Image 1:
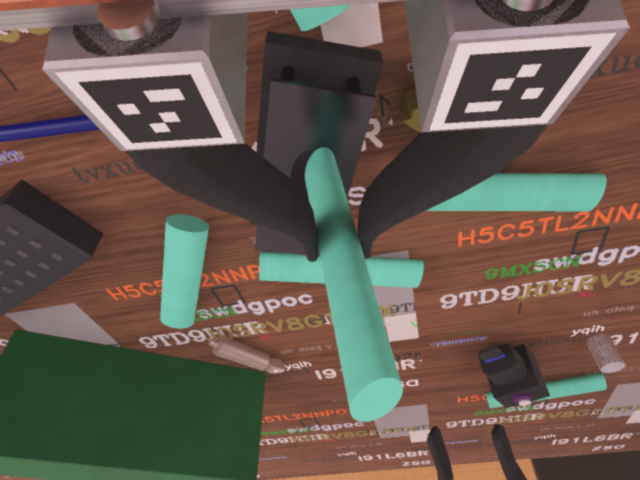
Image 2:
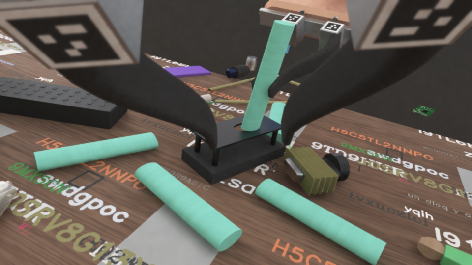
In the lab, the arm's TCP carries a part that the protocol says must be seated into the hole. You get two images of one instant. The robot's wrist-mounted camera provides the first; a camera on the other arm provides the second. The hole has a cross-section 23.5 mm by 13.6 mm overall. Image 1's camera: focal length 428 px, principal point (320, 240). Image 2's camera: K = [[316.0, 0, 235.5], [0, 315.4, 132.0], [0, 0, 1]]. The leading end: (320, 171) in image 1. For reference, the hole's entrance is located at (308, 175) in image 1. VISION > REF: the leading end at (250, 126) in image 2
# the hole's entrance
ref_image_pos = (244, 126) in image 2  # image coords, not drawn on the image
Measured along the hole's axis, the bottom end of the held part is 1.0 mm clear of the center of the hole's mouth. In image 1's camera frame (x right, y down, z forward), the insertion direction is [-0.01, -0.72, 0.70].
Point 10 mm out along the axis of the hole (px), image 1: (307, 191)
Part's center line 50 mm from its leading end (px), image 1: (343, 266)
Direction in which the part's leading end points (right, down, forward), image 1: [-0.14, -0.69, 0.71]
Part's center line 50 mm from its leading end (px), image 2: (267, 75)
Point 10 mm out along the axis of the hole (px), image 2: (246, 116)
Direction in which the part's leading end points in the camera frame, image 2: [-0.26, 0.83, 0.49]
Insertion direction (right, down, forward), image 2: [-0.14, 0.88, 0.45]
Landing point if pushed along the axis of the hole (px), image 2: (250, 127)
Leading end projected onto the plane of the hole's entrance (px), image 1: (320, 169)
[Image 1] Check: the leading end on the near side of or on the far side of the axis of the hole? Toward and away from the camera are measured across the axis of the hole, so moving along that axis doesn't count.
Near side
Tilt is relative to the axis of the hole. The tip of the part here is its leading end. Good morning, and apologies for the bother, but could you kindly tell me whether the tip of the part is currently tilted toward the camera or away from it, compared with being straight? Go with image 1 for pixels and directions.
Away
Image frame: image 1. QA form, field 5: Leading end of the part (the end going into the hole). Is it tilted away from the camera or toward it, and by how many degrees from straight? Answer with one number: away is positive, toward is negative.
1.9°
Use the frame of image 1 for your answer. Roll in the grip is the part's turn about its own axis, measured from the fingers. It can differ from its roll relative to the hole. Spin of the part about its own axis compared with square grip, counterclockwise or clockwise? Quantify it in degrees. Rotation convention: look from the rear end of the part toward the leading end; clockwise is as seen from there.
Clockwise, 11.7°
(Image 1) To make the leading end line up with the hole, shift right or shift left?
Left
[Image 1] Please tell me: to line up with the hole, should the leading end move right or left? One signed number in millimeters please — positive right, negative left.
-5
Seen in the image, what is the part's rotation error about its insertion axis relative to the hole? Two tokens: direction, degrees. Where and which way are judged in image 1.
anticlockwise 2.0
